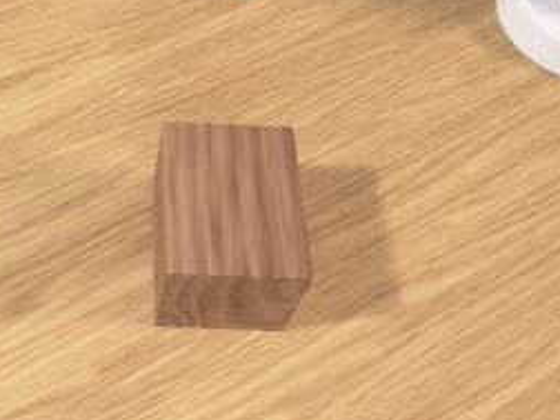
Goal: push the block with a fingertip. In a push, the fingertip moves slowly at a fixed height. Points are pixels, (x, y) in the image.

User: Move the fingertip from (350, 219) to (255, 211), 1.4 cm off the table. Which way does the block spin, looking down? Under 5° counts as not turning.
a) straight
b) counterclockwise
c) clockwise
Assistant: b
